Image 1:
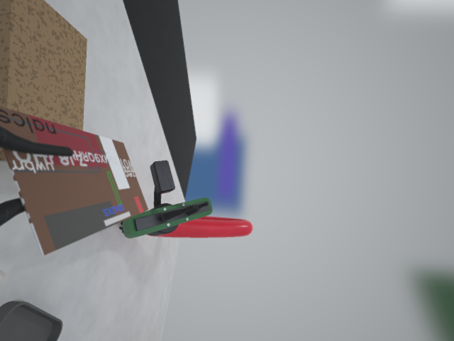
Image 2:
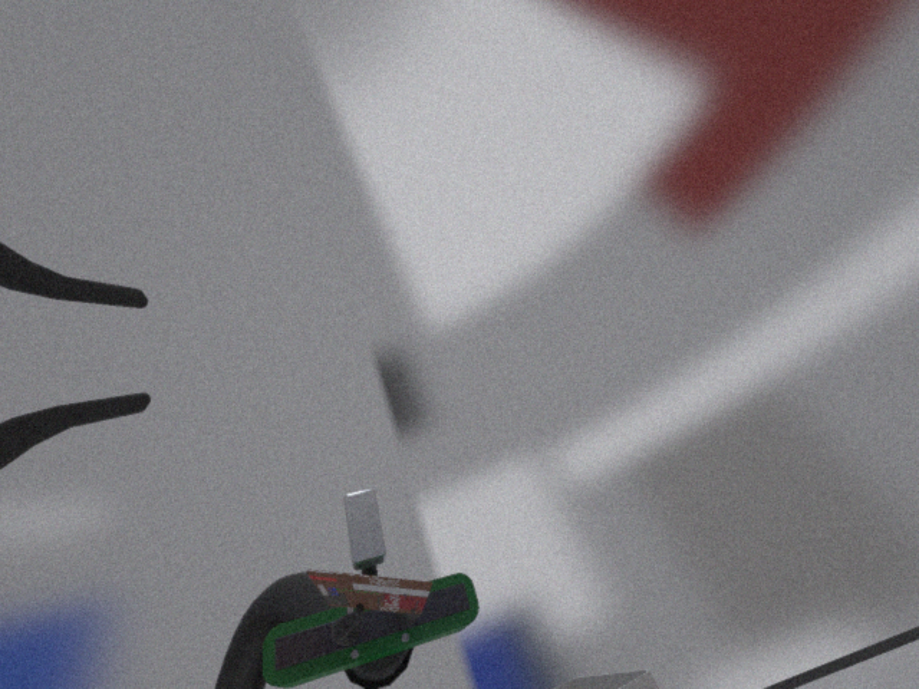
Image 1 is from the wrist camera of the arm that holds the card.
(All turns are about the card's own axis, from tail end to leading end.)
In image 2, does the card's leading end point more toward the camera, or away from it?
Toward

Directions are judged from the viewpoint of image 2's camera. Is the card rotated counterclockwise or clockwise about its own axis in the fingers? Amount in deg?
Clockwise, 20°

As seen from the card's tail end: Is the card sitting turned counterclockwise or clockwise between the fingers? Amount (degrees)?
Counterclockwise, 20°

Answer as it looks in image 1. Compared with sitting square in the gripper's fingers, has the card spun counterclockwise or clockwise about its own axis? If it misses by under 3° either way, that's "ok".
Counterclockwise
